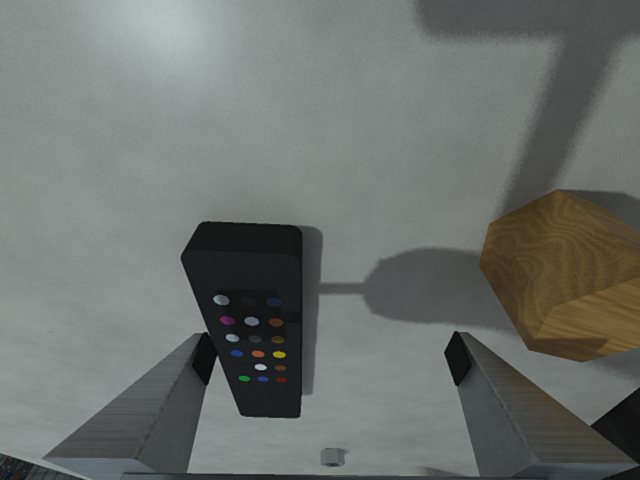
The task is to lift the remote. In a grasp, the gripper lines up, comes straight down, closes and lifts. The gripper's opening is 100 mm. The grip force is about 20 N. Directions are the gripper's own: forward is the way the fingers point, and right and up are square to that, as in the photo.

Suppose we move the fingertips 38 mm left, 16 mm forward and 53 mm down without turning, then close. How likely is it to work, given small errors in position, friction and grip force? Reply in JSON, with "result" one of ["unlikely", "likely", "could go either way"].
{"result": "could go either way"}
